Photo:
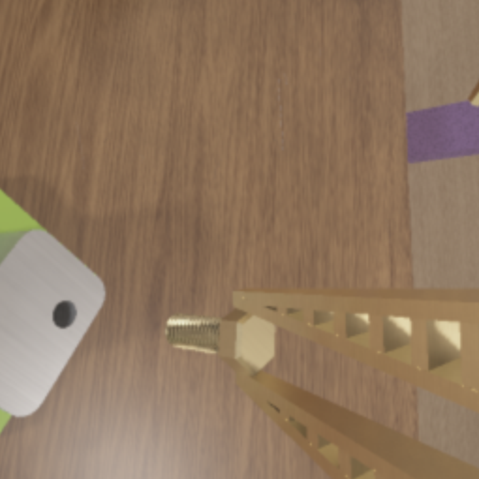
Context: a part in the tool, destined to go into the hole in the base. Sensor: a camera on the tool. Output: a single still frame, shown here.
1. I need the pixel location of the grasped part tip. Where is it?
[176, 329]
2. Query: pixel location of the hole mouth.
[64, 314]
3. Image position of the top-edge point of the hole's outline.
[67, 300]
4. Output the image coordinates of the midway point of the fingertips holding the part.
[240, 335]
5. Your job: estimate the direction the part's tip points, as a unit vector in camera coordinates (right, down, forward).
[-0.71, 0.16, 0.69]
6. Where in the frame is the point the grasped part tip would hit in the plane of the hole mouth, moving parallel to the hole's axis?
[64, 314]
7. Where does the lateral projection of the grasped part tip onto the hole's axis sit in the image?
[176, 329]
